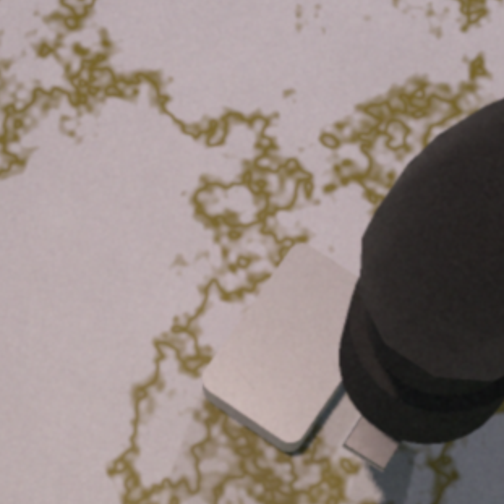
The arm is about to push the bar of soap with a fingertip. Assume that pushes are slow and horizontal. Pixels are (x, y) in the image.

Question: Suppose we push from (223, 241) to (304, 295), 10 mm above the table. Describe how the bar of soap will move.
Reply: It slides, and turns clockwise by about 20° (seen from above).

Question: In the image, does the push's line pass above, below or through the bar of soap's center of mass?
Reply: Above it

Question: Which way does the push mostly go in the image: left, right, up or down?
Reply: right
